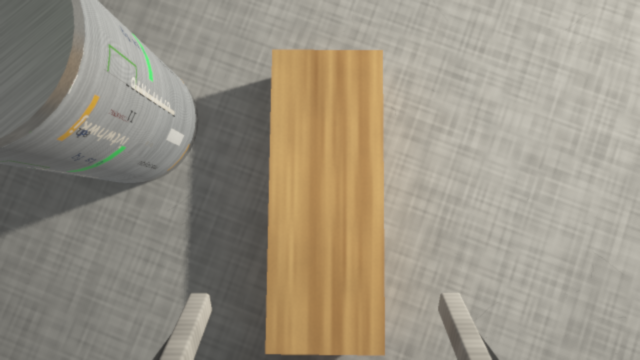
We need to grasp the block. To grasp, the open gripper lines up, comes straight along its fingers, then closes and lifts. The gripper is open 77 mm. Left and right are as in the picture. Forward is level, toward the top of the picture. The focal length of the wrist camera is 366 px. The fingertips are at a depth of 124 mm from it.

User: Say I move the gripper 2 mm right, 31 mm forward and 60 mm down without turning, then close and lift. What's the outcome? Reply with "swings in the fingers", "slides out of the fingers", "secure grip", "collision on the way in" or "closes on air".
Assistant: secure grip

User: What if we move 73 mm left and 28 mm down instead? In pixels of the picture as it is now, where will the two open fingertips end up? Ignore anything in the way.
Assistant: [56, 285] and [240, 284]

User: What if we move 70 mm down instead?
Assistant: [251, 270] and [397, 269]
